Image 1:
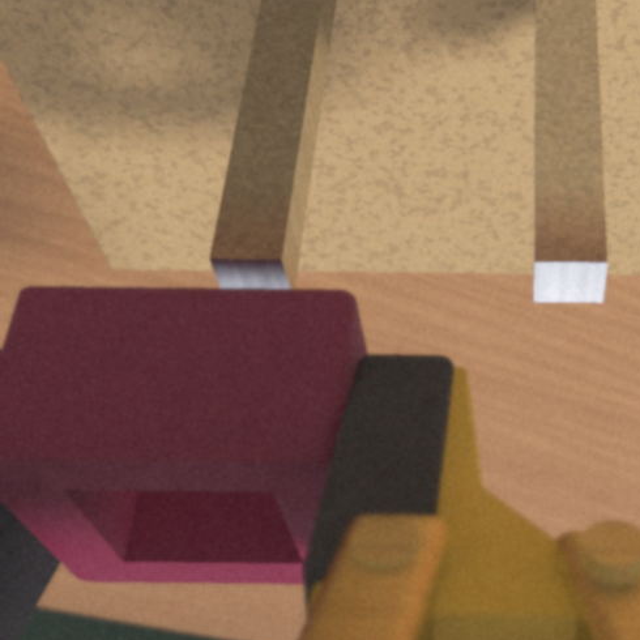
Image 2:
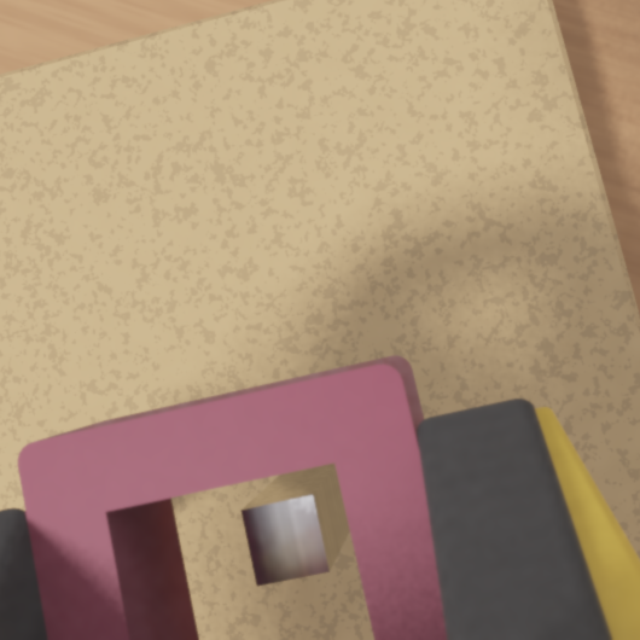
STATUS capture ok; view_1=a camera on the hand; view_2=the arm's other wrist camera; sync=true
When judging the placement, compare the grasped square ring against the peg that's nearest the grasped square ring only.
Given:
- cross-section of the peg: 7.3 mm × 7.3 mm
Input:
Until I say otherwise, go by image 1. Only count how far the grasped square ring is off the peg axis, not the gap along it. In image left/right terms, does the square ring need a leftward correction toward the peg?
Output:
No
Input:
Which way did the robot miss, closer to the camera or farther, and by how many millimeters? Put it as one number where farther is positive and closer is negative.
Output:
+1 mm
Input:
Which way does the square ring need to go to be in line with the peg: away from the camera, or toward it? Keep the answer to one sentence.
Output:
It needs to go toward the camera.
